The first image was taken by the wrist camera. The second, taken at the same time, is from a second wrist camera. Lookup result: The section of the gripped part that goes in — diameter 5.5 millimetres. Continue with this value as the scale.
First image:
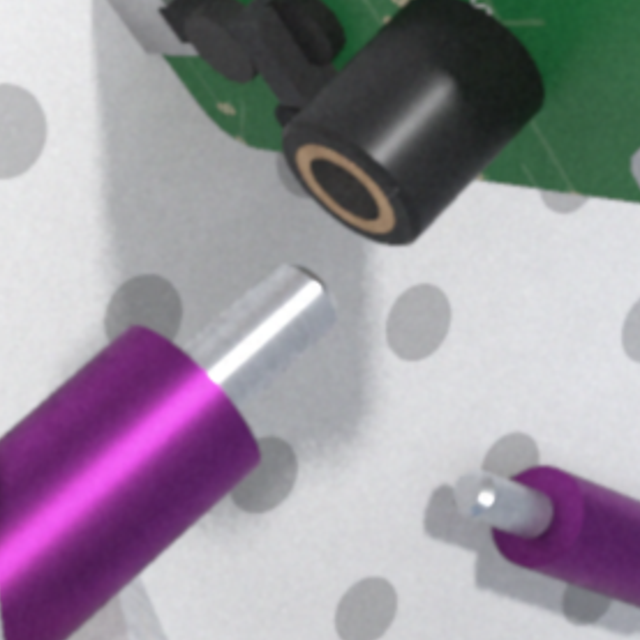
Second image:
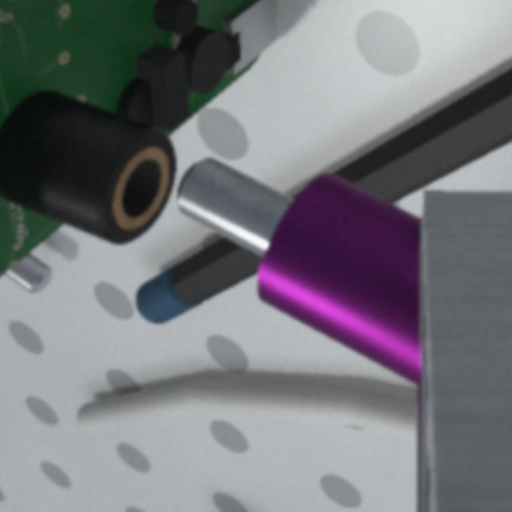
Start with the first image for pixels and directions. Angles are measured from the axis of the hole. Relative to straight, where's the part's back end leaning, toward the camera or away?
It's leaning toward the camera.
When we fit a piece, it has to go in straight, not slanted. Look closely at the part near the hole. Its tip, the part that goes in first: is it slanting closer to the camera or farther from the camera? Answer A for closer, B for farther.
B
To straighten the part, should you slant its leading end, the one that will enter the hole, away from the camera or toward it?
toward
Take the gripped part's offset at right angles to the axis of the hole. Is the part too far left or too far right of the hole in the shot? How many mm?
Right, 3 mm
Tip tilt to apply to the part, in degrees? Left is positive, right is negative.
+5°
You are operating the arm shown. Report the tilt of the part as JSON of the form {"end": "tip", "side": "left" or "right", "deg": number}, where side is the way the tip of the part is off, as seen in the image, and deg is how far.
{"end": "tip", "side": "right", "deg": 5}
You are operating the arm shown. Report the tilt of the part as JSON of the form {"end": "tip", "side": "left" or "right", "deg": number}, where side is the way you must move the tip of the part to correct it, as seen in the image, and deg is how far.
{"end": "tip", "side": "left", "deg": 5}
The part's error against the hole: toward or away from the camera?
Away
